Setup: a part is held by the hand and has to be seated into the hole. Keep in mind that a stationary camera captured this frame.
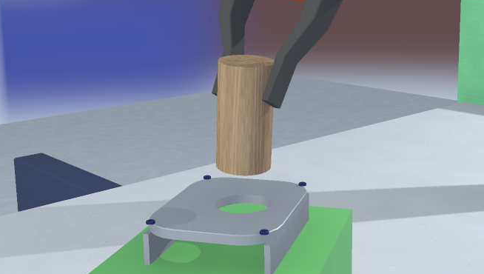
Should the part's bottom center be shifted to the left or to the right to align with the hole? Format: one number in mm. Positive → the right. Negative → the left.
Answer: -0.5
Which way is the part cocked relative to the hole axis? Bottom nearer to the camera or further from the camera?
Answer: Further
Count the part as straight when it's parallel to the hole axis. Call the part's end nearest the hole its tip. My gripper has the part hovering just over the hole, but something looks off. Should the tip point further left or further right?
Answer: Further right.
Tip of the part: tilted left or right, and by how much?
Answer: Left by 3°
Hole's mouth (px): x=243, y=203
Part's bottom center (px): x=243, y=165
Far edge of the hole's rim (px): x=243, y=194
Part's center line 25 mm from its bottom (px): x=244, y=121
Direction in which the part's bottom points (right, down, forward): [-0.05, 0.96, 0.27]
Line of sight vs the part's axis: 69°
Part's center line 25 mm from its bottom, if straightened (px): x=242, y=120
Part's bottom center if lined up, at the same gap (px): x=242, y=164
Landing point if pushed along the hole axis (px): x=244, y=204
